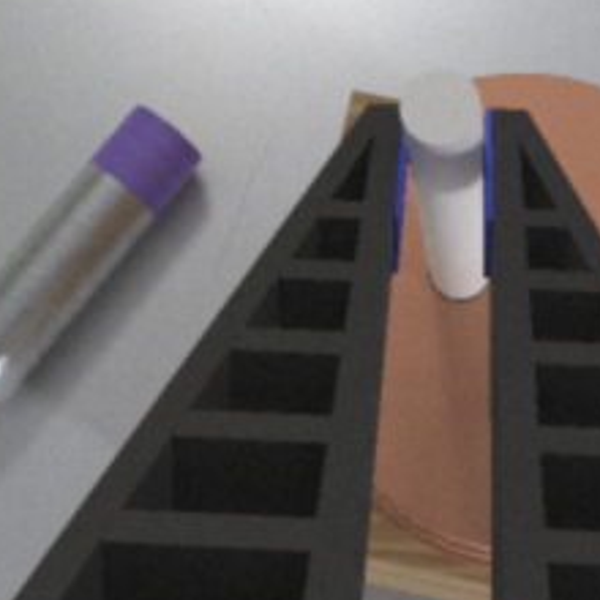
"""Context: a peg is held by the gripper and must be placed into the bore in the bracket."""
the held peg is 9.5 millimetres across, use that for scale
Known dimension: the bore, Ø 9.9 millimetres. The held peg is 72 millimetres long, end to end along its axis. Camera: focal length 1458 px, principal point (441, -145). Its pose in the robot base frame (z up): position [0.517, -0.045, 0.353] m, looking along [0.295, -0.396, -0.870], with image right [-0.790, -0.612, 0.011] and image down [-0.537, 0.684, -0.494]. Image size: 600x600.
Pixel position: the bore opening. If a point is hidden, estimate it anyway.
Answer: (459, 270)
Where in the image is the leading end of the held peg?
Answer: (459, 269)
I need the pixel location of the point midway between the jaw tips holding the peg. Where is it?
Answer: (446, 132)
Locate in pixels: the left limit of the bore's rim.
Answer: (428, 270)
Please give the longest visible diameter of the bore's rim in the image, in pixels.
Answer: 63
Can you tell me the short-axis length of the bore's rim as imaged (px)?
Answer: 61
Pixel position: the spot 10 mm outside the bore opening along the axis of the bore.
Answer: (460, 254)
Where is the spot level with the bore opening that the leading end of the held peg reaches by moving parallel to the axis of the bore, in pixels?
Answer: (459, 269)
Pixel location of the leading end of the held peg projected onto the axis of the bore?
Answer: (459, 270)
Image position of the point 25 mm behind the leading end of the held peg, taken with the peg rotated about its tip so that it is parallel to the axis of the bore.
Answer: (463, 226)
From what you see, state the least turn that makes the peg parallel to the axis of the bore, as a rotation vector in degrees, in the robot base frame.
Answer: [1, -3, 0]
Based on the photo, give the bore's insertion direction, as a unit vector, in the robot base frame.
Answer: [0.00, 0.00, -1.00]
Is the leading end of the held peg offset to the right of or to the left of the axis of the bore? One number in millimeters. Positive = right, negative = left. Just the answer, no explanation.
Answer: +0.1
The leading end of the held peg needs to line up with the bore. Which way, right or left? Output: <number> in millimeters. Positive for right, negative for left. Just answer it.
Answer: -0.1
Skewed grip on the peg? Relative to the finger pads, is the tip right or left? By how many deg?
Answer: 3 degrees right
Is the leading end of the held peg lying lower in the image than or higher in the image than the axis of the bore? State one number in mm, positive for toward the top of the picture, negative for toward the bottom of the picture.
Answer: +0.2
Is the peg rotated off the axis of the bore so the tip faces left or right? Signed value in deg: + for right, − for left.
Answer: +3
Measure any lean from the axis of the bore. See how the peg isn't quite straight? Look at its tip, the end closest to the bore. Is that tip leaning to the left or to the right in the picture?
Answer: Right
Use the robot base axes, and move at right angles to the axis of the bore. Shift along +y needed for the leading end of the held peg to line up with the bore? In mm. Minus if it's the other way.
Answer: +0.2
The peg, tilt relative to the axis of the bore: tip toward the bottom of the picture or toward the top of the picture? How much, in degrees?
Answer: 1 degree down
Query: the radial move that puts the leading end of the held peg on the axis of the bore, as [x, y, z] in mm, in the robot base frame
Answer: [0.0, 0.2, 0.0]
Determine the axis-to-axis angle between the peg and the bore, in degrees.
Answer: 3
